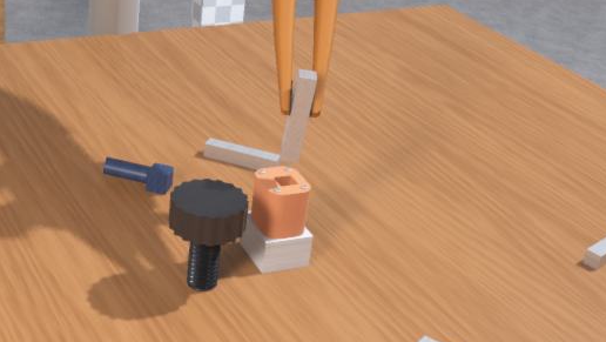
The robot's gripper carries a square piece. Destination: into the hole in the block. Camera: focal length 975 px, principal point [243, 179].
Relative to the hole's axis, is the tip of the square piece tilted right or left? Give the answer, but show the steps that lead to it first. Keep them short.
Tip at [289, 157]
50 mm back along its center line: [304, 88]
If it were straight, that would be at [298, 86]
The difference has a component of 6.1 px right
At about 1.62 px/mm, that's 6.1 / 1.62 = 3.8 mm
Its top leans asin(3.8 / 50) = 4° that way, so its tip points left
Answer: left
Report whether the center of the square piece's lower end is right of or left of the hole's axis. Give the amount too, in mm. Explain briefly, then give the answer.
Tip at [289, 157], hole at [285, 180]
Gap along the axis ≈ 17.0 mm
Pushed straight in, it lands at [285, 180]
Its miss has a component of 0.1 px right
Scale that way ≈ 1.53 px/mm
Offset = 0.1 / 1.53 = 0.1 mm
Answer: right, 0.1 mm
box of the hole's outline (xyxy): [273, 175, 298, 186]
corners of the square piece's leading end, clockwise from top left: [280, 151], [297, 154], [298, 163], [280, 160]
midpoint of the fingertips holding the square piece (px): [300, 114]
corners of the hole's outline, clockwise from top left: [273, 177], [290, 175], [298, 184], [281, 186]
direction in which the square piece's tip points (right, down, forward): [-0.17, 0.84, 0.52]
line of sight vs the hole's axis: 62°
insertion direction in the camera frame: [-0.10, 0.87, 0.48]
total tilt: 5°
